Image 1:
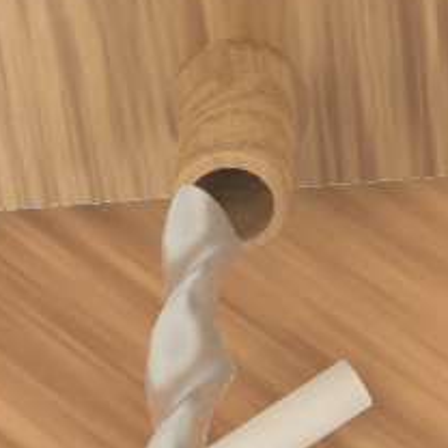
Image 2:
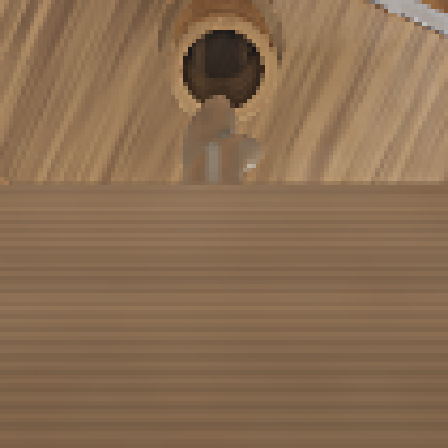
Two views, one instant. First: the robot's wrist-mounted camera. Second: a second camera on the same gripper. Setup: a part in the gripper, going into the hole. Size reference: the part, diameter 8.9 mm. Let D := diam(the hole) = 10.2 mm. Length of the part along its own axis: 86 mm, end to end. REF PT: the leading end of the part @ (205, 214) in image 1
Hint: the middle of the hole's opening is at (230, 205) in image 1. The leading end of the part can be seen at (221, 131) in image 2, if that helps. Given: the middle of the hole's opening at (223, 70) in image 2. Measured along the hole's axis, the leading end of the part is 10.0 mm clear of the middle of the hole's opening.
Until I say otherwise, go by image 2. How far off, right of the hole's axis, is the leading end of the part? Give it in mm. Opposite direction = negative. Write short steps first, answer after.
Leading end at (221, 131), hole at (223, 70)
Gap along the axis ≈ 10.0 mm
Pushed straight in, it lands at (220, 112)
Its miss has a component of 2.9 px left
Scale that way ≈ 7.98 px/mm
Offset = 2.9 / 7.98 = 0.4 mm
Answer: -0.4

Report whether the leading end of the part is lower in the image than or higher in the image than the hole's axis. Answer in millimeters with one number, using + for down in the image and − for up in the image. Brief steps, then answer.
Leading end at (221, 131), hole at (223, 70)
Gap along the axis ≈ 10.0 mm
Pushed straight in, it lands at (220, 112)
Its miss has a component of 42.7 px down in the image
Scale that way ≈ 7.9 px/mm
Offset = 42.7 / 7.9 = 5.4 mm
Answer: +5.4
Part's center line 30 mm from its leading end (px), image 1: (190, 375)
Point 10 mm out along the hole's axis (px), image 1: (227, 252)
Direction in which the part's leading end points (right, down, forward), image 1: [0.06, -0.48, 0.87]
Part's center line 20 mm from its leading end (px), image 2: (223, 175)
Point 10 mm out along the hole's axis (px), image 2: (224, 85)
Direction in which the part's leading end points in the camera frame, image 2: [0.00, -0.17, 0.99]
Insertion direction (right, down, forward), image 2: [0.00, -0.17, 0.99]
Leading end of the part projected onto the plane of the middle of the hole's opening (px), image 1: (209, 169)
